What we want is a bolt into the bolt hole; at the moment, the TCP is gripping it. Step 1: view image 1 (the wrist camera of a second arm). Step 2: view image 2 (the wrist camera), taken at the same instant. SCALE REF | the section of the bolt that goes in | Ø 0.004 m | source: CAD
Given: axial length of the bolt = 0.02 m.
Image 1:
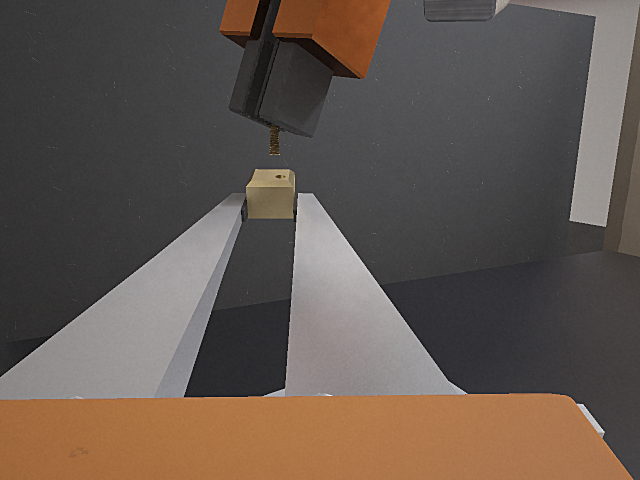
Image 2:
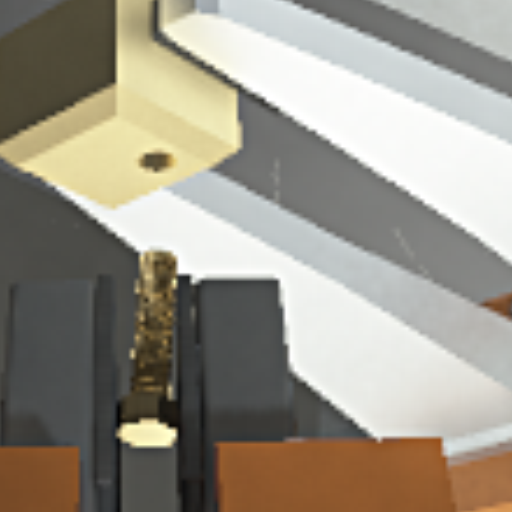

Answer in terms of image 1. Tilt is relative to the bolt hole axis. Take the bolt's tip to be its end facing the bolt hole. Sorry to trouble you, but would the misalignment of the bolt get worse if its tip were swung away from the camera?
No
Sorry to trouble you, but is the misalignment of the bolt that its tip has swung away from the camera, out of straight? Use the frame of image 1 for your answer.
No
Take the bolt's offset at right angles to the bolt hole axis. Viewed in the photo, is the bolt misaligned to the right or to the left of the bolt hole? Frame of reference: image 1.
Left
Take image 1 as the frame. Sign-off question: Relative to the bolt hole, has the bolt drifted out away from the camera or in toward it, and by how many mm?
In toward the camera, 2 mm
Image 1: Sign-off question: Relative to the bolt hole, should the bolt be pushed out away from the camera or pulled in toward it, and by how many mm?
Out away from the camera, 2 mm
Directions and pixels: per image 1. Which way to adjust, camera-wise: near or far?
Far.
